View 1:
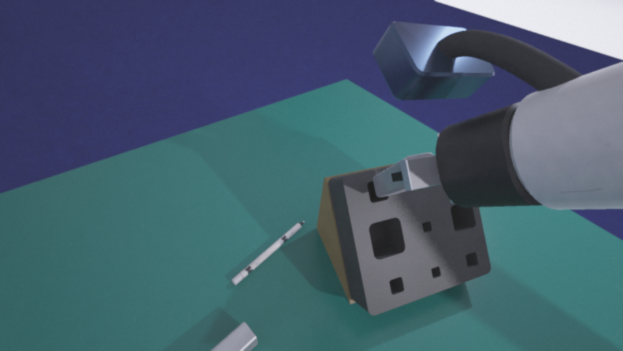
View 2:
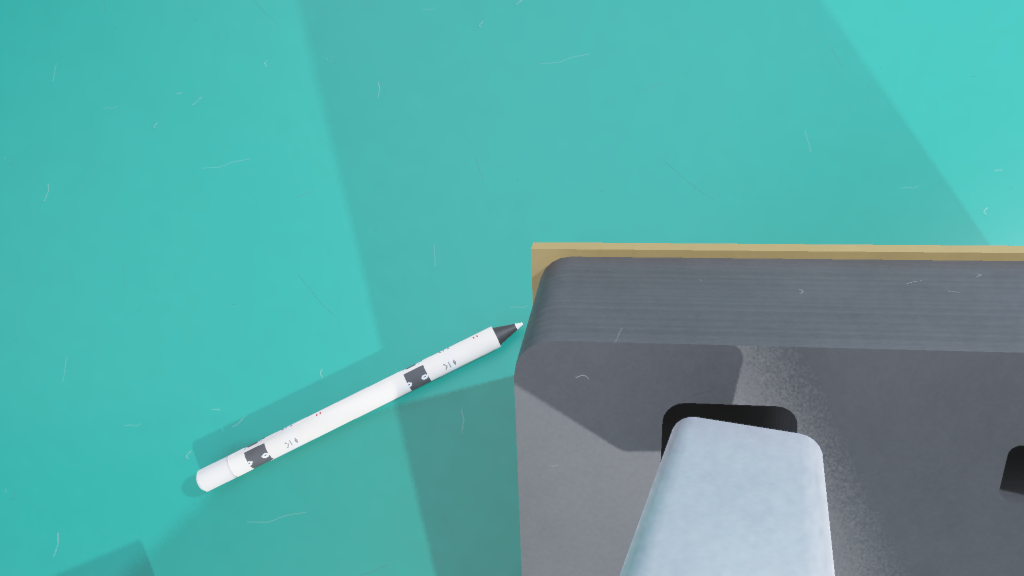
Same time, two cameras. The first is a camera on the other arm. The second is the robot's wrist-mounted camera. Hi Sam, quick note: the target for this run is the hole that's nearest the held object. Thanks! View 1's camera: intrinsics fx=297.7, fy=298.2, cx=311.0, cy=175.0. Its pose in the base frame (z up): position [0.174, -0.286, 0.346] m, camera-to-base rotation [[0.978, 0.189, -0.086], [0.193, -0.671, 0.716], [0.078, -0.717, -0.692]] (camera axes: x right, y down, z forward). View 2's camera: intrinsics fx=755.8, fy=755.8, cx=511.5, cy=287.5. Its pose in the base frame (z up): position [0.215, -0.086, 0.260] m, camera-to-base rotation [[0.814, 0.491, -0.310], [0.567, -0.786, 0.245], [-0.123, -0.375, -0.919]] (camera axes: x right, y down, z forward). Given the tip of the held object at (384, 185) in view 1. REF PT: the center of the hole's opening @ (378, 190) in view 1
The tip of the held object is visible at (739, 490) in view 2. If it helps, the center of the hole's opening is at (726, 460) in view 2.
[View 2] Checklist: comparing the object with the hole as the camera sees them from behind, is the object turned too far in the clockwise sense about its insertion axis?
Yes

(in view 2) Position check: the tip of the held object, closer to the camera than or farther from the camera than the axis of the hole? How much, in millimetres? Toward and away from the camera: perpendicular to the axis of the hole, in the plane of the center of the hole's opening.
closer, 5.7 mm

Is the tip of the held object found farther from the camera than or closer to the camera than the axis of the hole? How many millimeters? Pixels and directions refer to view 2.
closer, 5.7 mm

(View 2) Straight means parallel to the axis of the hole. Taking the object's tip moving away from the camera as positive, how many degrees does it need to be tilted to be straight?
-11°

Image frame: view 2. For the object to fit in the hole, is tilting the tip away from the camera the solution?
No

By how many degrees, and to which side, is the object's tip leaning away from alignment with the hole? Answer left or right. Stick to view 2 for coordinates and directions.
9 degrees, right

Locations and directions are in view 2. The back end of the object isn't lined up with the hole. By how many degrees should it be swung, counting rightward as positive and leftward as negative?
+9°
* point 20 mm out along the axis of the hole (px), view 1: (388, 190)
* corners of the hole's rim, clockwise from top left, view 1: (366, 182), (385, 178), (389, 199), (370, 203)
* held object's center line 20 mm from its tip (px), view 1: (391, 182)
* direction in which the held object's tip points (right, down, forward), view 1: [-0.07, 0.17, 0.98]
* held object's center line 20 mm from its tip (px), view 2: (730, 560)
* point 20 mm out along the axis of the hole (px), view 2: (742, 535)
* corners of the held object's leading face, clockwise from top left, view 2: (675, 415), (822, 438), (804, 566), (665, 537)
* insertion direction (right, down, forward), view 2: [0.14, -0.36, 0.92]
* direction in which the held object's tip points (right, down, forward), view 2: [0.33, -0.21, 0.92]
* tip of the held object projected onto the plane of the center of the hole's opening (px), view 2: (726, 432)
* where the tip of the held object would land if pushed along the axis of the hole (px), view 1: (376, 185)

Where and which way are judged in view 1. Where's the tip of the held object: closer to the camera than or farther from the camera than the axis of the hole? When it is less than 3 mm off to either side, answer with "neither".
neither
